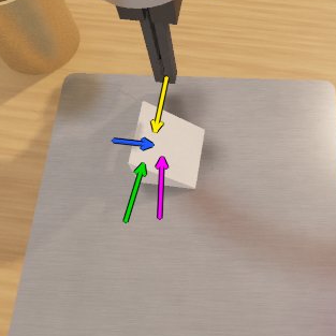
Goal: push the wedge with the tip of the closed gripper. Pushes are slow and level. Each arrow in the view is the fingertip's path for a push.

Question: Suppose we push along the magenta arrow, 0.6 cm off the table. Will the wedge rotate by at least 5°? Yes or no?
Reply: No
